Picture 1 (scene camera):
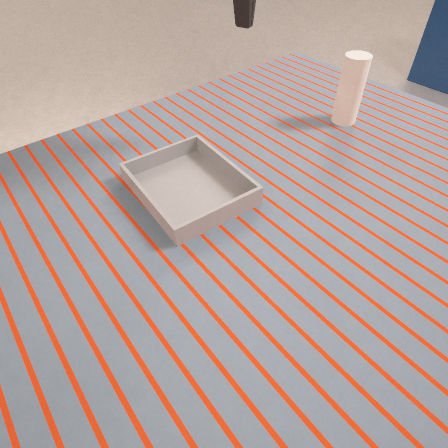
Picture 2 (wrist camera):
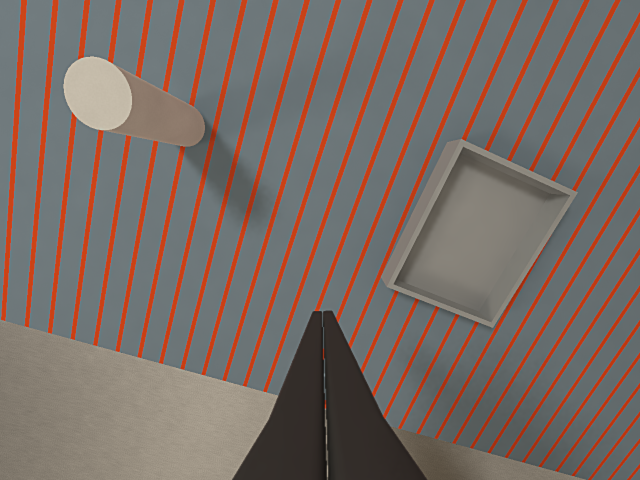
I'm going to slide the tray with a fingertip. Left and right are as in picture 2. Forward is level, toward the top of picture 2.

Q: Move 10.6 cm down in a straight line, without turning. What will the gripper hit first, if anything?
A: Nothing
